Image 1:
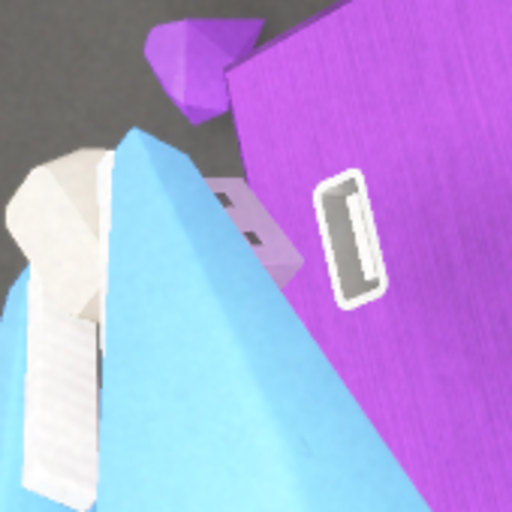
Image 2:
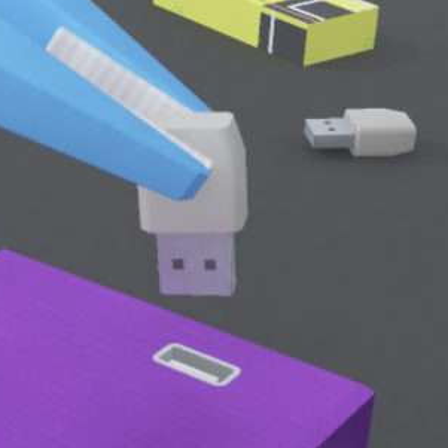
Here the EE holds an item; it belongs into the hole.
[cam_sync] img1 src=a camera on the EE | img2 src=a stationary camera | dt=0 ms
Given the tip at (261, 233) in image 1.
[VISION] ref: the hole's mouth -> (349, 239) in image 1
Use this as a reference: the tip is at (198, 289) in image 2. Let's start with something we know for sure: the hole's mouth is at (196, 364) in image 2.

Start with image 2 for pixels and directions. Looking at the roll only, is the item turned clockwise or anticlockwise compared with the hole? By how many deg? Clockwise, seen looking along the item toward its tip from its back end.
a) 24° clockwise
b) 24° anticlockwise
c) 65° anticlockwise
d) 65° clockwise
b
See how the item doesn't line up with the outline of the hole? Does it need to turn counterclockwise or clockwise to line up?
clockwise
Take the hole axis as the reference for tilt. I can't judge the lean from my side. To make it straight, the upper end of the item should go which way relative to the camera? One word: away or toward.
toward
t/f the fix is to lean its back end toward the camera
true
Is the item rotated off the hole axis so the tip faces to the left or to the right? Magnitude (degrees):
right, 6°
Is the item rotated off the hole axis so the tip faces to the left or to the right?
right
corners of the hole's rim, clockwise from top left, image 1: (319, 192), (355, 175), (381, 286), (344, 302)
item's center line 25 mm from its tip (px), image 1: (90, 239)
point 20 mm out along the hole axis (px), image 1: (223, 222)
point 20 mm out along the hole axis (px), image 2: (203, 261)
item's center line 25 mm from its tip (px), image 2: (190, 147)
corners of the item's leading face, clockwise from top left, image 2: (165, 283), (236, 284), (232, 296), (160, 294)
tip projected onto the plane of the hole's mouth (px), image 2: (193, 363)
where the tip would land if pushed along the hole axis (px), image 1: (351, 245)
